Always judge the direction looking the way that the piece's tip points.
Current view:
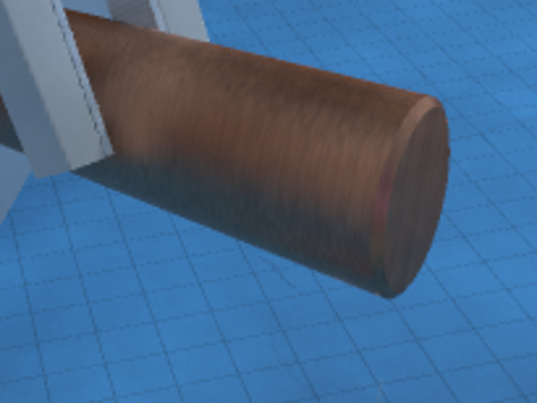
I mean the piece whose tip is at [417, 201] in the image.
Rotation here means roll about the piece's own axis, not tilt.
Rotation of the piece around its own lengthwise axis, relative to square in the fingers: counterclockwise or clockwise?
counterclockwise
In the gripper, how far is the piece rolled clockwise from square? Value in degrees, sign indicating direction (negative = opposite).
-21
